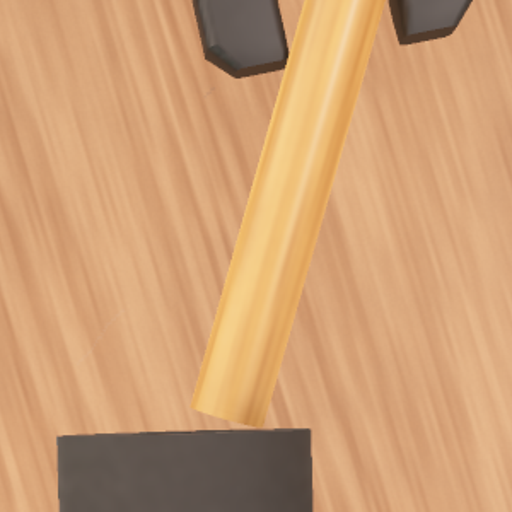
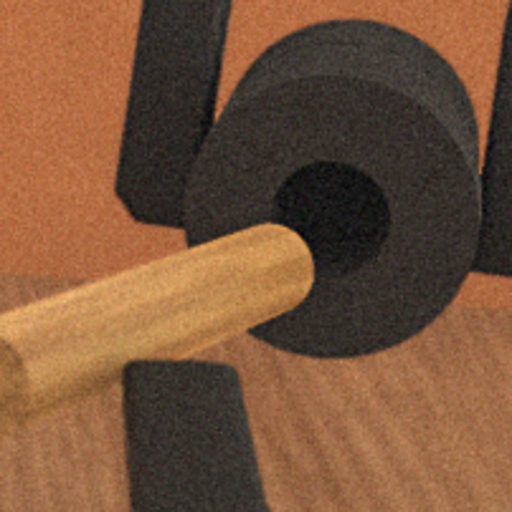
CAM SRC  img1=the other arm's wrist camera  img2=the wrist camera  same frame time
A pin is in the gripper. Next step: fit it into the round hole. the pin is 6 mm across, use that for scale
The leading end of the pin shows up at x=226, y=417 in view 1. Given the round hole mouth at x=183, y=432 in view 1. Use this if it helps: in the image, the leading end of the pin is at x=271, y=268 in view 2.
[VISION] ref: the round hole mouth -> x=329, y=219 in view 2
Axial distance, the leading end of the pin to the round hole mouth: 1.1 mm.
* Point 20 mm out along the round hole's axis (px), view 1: x=176, y=169
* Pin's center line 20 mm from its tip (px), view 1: x=296, y=169
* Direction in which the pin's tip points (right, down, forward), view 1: [-0.27, 0.96, 0.10]
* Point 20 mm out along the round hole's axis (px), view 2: x=306, y=307
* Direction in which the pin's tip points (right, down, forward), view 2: [0.46, -0.14, 0.87]
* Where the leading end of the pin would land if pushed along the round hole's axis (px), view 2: x=272, y=264
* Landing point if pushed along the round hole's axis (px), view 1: x=226, y=430

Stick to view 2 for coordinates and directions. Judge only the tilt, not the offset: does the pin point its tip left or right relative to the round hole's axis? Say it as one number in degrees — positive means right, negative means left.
18

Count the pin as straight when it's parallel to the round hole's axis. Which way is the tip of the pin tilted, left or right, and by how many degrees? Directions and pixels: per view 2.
Right, 18 degrees

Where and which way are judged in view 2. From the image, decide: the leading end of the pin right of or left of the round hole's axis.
Left

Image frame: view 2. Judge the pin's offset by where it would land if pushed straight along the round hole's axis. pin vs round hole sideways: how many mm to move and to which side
2.7 mm, right

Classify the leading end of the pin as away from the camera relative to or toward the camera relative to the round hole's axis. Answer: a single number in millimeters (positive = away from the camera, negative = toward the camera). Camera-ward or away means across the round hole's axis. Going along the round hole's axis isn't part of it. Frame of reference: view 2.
4.0

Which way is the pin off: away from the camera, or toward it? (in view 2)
away

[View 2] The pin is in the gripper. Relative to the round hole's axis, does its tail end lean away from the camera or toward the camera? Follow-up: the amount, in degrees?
1 degree toward
